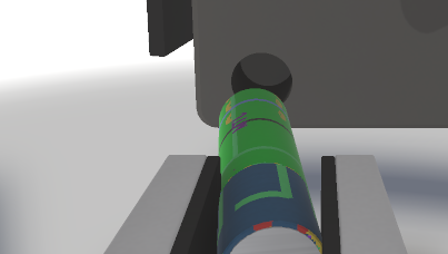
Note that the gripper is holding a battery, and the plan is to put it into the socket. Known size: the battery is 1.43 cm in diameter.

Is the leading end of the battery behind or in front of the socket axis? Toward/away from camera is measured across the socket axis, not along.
behind

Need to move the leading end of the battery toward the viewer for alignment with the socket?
yes

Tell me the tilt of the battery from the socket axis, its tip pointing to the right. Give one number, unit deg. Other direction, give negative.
-8

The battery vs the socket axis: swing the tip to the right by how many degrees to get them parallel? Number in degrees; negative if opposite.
8

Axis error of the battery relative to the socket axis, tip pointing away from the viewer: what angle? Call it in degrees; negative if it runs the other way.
3
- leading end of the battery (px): (253, 120)
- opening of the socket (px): (261, 82)
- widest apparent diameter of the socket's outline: 61 px
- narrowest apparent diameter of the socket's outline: 58 px
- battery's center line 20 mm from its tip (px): (259, 164)
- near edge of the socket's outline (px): (269, 53)
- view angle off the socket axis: 21 deg
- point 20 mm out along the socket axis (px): (253, 116)
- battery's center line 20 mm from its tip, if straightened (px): (241, 167)
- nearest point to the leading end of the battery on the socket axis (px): (253, 113)
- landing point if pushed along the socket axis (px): (261, 87)
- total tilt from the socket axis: 9 deg
